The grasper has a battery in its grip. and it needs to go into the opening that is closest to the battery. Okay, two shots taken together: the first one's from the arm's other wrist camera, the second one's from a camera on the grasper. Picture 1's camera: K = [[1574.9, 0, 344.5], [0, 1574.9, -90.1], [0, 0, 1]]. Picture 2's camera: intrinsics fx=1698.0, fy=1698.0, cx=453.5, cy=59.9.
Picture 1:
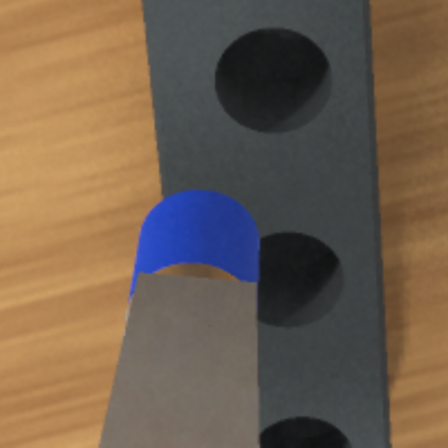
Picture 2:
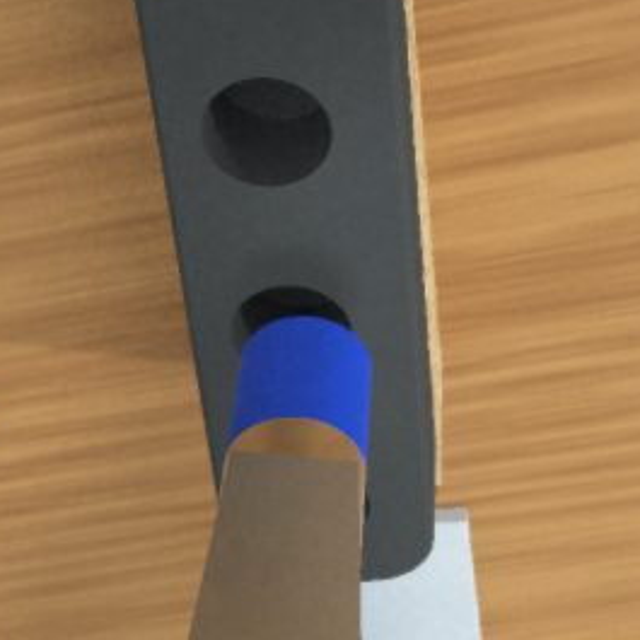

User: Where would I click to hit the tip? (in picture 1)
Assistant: [199, 240]
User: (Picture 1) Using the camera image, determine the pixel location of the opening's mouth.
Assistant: [273, 81]
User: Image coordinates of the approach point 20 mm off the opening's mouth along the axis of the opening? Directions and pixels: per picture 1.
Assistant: [271, 148]
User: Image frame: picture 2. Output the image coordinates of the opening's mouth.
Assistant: [266, 133]
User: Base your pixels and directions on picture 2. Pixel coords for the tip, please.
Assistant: [306, 365]
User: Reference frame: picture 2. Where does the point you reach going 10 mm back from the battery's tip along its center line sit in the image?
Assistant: [299, 429]
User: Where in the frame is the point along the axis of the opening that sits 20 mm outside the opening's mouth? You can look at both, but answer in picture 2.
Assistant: [251, 225]
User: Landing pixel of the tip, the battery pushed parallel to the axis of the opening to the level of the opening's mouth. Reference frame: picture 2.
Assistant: [330, 139]
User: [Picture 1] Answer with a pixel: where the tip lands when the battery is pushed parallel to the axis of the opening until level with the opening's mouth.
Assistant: [216, 75]
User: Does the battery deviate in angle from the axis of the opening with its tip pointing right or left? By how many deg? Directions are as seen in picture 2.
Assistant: 0.0°
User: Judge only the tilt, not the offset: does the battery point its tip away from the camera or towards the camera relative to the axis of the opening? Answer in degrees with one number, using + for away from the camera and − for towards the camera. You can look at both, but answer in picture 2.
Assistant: 0.0
